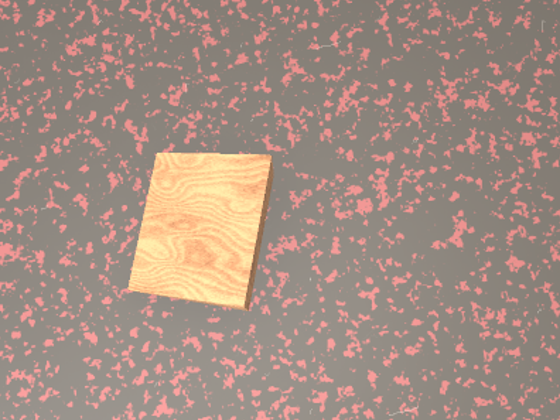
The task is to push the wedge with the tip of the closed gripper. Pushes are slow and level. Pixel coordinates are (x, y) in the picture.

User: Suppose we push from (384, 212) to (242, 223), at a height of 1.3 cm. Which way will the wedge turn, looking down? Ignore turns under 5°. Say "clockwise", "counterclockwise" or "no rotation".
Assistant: no rotation
